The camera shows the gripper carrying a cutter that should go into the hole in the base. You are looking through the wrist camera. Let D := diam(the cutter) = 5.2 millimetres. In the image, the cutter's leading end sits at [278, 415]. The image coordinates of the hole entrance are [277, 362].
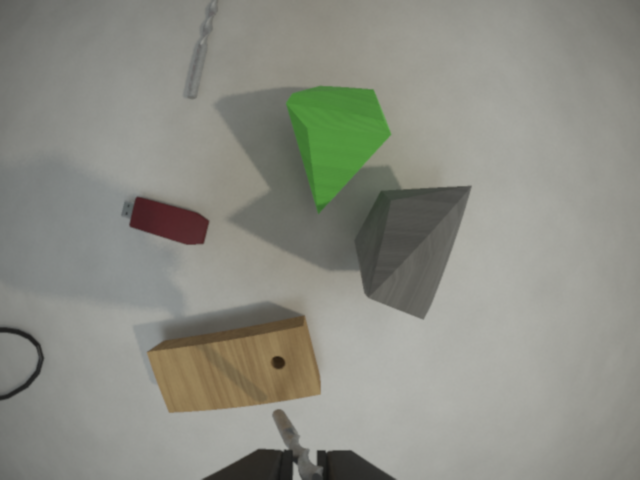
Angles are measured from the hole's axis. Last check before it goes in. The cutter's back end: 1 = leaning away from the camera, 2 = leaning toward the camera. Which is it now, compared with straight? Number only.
2
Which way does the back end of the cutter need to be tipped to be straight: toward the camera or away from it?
The back end needs to be tipped away from the camera.
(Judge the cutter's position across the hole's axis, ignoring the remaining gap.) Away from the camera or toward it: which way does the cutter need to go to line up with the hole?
toward
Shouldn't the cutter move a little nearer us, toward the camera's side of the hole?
Yes
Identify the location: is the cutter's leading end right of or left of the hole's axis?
Right
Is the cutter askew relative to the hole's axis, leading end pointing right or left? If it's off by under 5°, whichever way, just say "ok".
Left
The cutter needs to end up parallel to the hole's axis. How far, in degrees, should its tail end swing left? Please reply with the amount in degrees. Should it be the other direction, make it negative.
8
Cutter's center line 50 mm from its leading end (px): [303, 459]
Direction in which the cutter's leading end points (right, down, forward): [-0.23, 0.32, 0.92]
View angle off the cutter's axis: 15°
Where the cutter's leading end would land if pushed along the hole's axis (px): [280, 404]
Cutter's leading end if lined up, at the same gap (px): [275, 371]
